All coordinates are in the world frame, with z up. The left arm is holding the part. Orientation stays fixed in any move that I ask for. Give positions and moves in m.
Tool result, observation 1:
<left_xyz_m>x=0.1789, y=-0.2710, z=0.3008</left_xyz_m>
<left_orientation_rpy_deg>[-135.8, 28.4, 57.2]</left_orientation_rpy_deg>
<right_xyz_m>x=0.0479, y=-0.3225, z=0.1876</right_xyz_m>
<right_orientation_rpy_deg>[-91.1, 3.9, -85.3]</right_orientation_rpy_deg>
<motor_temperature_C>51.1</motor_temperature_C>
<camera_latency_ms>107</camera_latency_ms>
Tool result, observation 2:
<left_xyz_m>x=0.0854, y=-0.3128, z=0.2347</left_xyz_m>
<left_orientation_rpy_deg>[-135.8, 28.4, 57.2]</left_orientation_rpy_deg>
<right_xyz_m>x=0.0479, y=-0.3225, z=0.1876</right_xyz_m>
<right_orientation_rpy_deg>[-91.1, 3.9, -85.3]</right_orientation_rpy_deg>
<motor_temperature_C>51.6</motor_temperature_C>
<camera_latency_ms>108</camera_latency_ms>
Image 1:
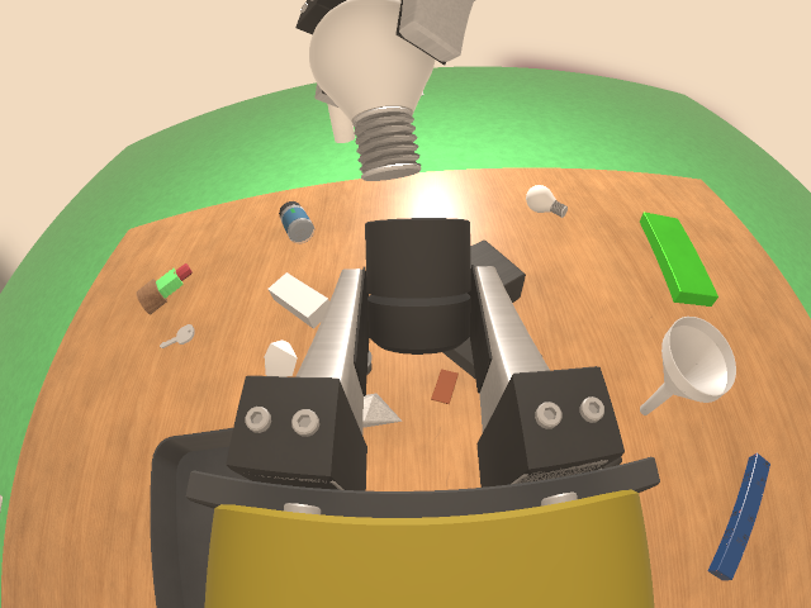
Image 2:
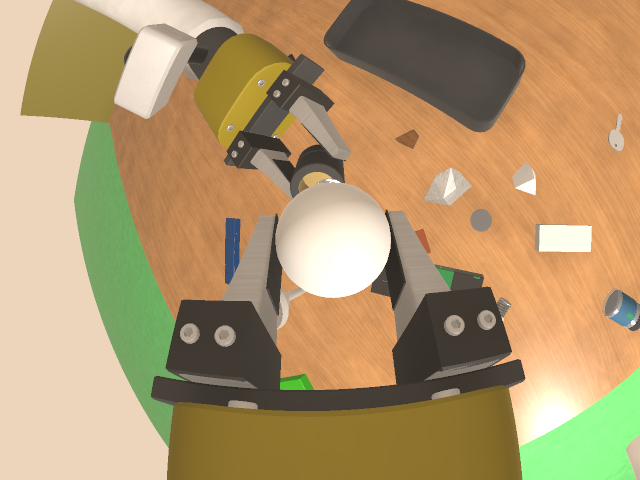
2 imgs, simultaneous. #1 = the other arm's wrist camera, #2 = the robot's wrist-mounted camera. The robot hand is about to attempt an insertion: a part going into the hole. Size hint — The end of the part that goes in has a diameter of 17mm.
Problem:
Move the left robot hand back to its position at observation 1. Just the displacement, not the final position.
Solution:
x=0.0935, y=0.0418, z=0.0661
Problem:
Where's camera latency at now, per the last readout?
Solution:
108 ms
